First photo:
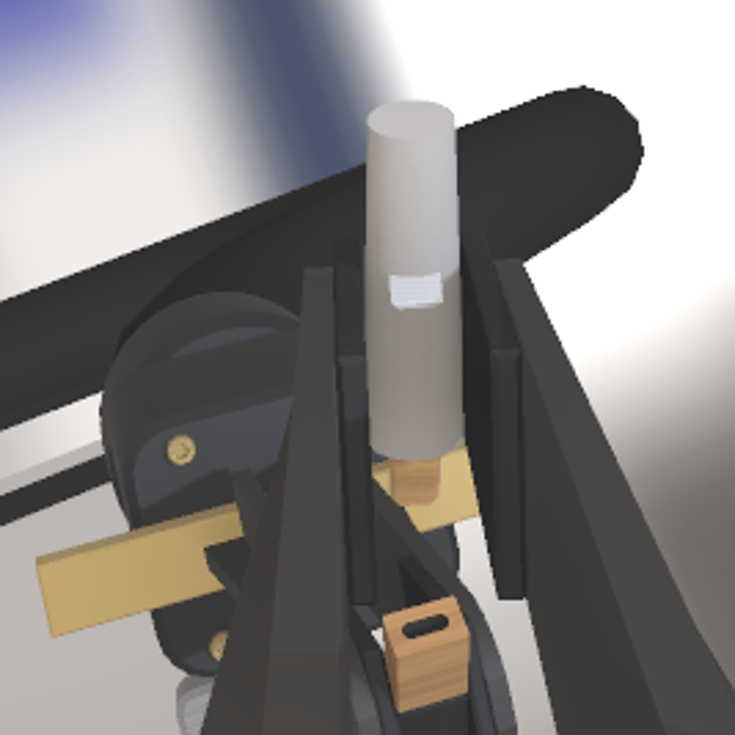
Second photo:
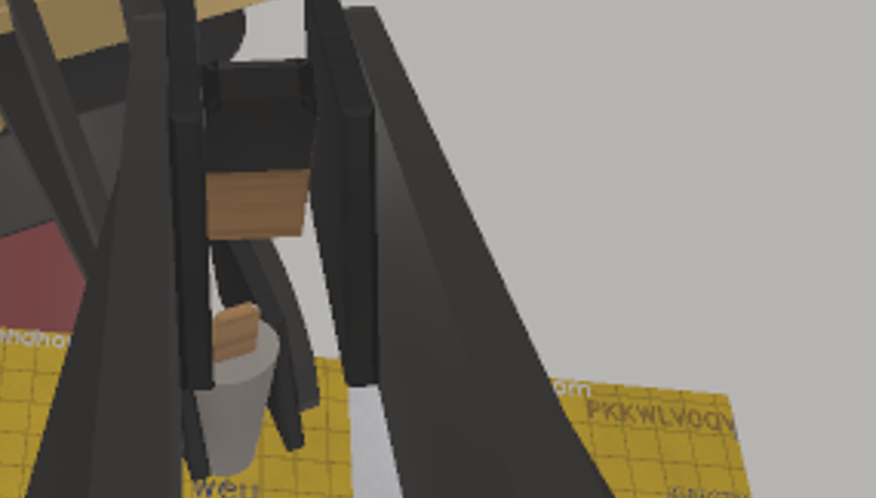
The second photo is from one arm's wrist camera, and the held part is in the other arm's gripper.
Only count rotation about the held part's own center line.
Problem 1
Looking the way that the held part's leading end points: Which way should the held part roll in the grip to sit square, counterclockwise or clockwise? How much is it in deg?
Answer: 0 deg
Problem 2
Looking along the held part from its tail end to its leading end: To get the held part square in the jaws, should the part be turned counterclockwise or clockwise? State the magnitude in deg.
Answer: 0 deg
